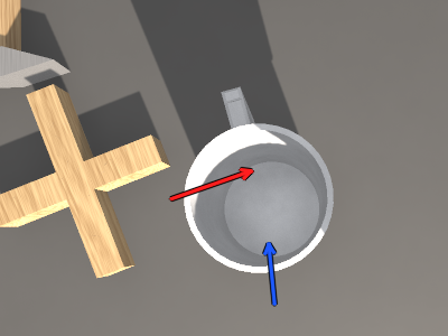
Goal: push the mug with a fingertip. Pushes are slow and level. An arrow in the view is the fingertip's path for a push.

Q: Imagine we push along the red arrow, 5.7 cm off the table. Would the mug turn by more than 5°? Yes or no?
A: Yes
